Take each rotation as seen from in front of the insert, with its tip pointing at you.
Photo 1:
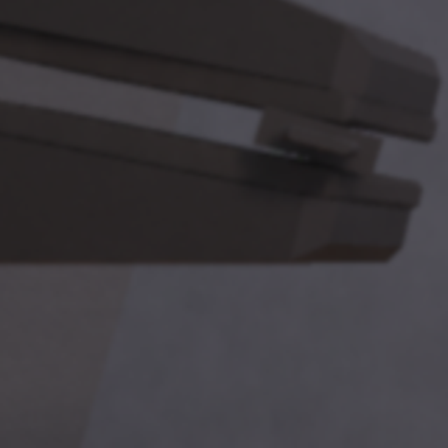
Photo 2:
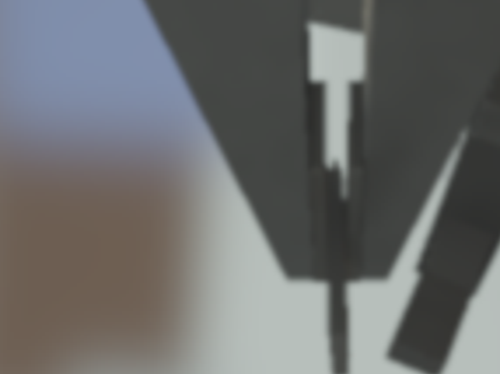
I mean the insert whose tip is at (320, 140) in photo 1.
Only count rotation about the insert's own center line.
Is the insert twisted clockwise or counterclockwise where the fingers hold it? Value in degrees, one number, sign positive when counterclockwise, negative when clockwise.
-4
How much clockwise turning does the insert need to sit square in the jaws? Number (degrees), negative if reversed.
-4
